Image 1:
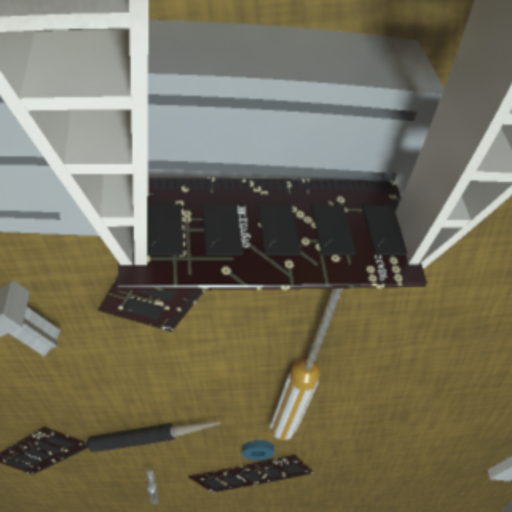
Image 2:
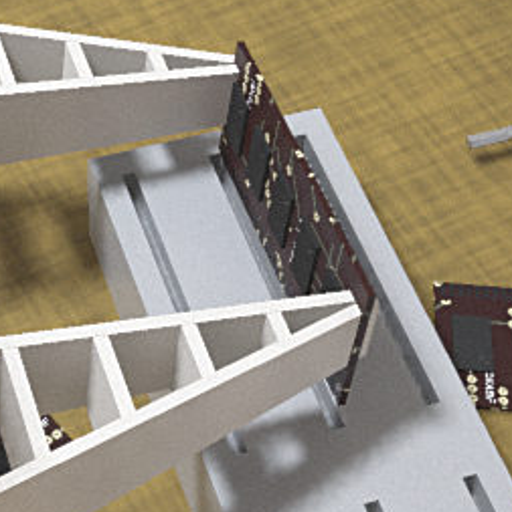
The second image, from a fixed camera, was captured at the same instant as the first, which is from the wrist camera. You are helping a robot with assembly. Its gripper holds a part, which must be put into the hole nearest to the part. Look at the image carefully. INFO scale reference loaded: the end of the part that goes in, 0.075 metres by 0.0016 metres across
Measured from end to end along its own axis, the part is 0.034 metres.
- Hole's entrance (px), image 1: [259, 169]
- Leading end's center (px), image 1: [263, 180]
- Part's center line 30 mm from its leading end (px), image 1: [278, 274]
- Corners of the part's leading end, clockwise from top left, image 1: [126, 177], [390, 180], [388, 184], [126, 181]
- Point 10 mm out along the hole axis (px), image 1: [262, 195]
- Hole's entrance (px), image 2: [272, 282]
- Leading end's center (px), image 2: [277, 269]
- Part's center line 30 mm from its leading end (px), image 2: [298, 171]
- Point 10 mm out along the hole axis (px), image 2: [275, 254]
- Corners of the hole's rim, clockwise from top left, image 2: [208, 156], [221, 153], [344, 426], [330, 429]
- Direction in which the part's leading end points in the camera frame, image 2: [-0.07, 0.73, 0.68]
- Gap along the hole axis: 2.8 mm
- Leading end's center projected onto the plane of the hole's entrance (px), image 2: [276, 277]
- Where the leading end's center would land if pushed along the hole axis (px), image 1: [262, 173]

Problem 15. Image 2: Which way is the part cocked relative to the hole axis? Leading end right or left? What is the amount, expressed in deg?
Left, 3°

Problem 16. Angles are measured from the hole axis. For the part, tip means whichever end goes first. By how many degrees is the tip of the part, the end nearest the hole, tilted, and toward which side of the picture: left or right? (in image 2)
3° to the left

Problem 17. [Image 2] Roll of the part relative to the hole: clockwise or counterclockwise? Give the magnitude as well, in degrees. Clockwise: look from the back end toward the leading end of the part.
Clockwise, 1°

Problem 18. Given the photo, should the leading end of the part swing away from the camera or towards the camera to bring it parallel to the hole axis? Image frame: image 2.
Away

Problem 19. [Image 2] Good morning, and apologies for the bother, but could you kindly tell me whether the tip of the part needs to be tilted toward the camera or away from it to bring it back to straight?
Away

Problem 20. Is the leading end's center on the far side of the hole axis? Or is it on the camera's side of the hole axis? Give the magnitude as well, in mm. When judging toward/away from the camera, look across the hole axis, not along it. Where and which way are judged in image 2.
Far side, 1.5 mm
